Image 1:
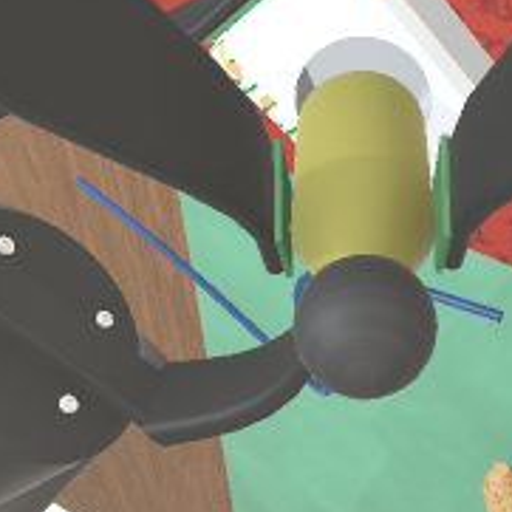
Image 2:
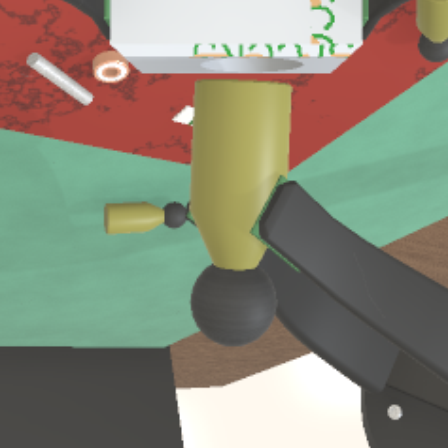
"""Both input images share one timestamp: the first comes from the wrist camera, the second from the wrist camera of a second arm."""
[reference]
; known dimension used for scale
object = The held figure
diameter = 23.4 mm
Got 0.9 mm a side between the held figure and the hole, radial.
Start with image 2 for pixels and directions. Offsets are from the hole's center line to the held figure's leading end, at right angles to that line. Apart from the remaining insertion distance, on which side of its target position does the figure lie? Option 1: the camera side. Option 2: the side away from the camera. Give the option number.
1
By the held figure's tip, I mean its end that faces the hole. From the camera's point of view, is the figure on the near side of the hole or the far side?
The near side.
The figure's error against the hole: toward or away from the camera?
Toward
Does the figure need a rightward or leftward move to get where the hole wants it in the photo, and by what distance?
Rightward, 2 mm
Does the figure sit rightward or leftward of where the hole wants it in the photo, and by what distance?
Leftward, 2 mm
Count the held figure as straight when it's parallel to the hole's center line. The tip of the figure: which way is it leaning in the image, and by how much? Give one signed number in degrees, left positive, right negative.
-3°
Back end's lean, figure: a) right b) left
b
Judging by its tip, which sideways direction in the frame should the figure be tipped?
Left
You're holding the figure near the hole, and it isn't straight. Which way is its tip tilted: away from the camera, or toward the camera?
toward
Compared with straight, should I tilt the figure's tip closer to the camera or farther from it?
Farther from the camera.
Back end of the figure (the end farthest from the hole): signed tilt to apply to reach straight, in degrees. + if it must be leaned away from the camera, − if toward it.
-3°
